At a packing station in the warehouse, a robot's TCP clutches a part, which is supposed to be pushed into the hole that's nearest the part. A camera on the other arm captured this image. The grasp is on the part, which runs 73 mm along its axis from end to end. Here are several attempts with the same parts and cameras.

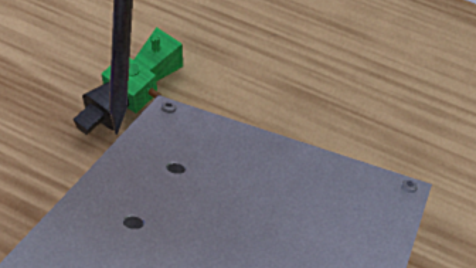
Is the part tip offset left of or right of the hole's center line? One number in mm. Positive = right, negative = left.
-5.5
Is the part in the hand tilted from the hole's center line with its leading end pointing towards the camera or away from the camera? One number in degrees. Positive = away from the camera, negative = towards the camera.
-10
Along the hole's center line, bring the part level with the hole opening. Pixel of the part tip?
(110, 216)

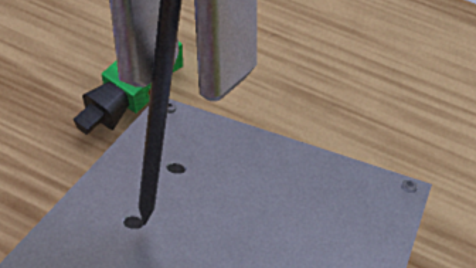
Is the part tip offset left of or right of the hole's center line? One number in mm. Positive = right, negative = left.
2.6
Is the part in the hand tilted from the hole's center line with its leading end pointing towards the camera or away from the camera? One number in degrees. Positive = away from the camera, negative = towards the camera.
7
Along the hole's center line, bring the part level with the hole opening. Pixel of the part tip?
(143, 231)

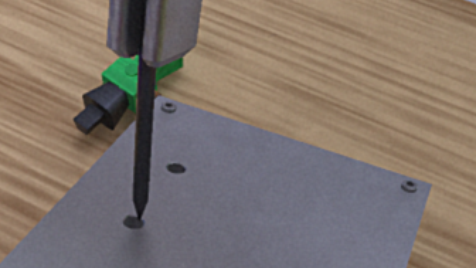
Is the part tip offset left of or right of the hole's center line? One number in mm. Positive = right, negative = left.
1.3
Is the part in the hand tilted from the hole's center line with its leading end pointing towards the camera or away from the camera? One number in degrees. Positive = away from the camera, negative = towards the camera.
-5
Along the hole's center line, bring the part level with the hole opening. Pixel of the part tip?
(139, 220)

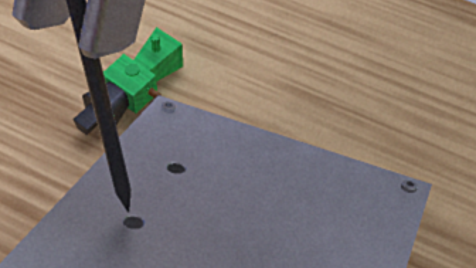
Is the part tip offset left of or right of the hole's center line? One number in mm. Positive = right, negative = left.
-1.5
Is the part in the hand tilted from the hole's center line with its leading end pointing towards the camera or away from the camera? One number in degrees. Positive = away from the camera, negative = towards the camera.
-4
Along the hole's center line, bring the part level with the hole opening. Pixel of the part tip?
(127, 217)

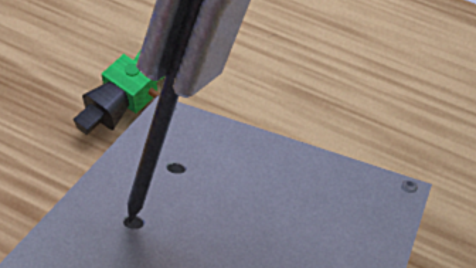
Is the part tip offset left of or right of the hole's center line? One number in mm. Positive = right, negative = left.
-1.0
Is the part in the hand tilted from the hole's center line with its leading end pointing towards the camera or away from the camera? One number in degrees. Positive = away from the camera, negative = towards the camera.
4
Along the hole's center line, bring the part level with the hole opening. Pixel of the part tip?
(129, 223)

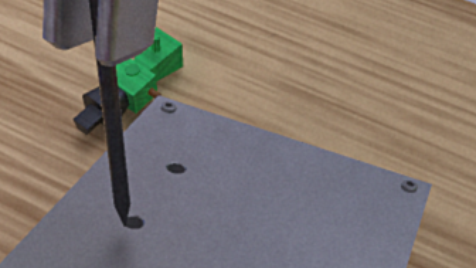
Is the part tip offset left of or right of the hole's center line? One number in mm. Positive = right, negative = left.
-2.0
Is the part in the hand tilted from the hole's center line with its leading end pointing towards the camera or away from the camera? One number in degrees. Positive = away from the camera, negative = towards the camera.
-7
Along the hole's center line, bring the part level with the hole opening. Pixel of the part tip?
(124, 231)
